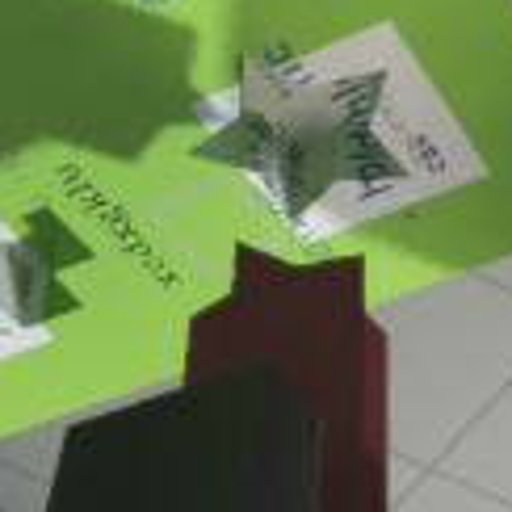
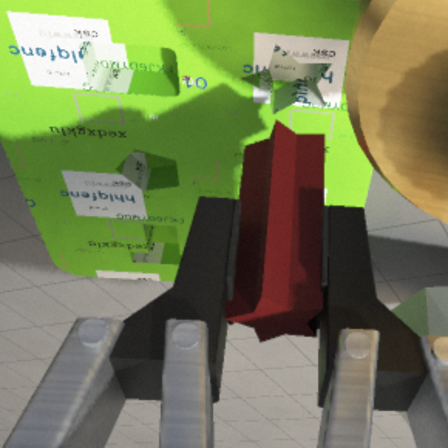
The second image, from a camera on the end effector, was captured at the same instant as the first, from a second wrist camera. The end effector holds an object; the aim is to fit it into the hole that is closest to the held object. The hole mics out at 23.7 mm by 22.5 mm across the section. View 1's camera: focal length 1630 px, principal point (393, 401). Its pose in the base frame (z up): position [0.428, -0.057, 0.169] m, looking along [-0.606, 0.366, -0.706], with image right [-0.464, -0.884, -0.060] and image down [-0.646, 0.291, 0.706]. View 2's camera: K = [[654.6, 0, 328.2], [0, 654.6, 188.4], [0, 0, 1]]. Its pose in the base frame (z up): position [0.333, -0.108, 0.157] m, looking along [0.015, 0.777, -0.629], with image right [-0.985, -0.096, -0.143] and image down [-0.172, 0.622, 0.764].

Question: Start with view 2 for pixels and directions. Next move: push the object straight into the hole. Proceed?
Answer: Yes. It's lined up and straight, so push it straight in.
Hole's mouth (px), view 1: (302, 138)
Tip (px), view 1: (292, 305)
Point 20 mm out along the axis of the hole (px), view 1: (295, 284)
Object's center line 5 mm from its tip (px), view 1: (290, 346)
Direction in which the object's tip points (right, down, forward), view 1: [0.00, -0.79, 0.62]
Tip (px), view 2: (288, 148)
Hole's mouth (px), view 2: (289, 82)
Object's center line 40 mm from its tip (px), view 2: (278, 302)
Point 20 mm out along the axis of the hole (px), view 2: (285, 141)
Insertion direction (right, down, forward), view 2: [0.01, -0.78, 0.63]
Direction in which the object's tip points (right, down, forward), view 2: [0.01, -0.78, 0.62]
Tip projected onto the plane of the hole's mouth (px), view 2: (292, 84)
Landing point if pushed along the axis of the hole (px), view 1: (300, 145)
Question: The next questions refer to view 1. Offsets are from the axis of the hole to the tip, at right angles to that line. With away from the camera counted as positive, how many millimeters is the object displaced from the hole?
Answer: 1 mm
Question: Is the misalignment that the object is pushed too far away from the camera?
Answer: Yes
